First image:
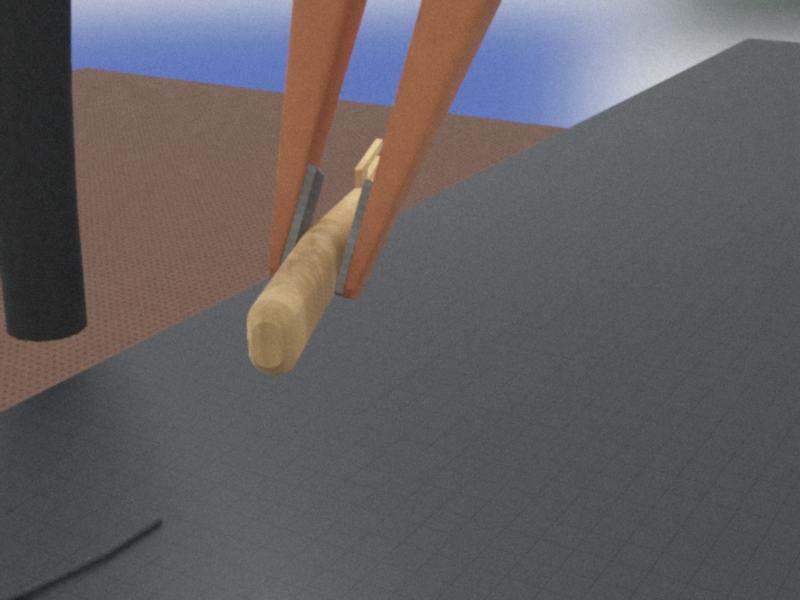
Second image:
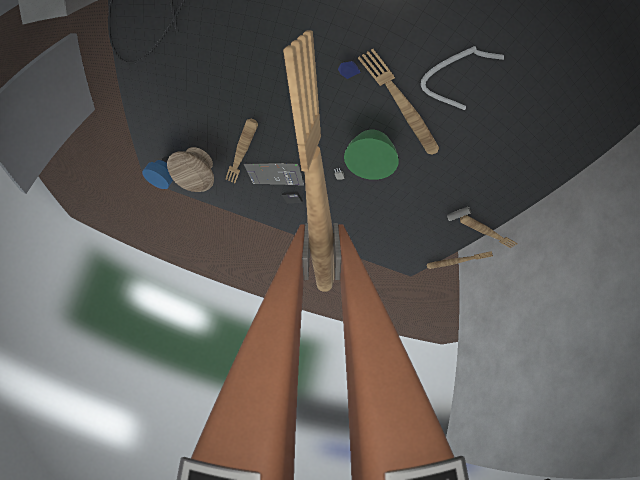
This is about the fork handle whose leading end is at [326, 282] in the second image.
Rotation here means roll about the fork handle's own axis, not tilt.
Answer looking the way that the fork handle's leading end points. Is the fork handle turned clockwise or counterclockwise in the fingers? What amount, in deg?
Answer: clockwise, 12°
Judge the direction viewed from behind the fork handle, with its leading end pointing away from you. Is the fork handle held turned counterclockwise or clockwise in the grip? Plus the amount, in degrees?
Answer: clockwise, 12°
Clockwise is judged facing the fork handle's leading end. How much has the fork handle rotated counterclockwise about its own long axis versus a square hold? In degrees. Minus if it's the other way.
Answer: +12
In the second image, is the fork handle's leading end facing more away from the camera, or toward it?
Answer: away
